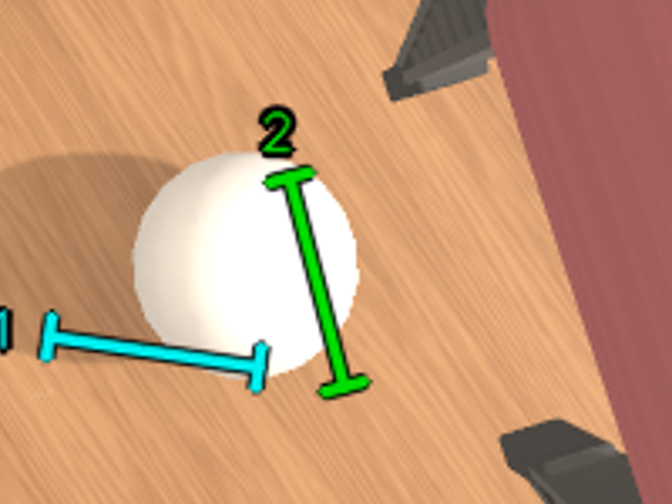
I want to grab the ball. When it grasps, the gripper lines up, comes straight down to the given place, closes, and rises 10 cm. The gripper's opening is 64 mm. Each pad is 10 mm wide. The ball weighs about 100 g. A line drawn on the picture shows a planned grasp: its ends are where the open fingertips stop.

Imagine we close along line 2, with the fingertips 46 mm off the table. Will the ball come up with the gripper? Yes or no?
No
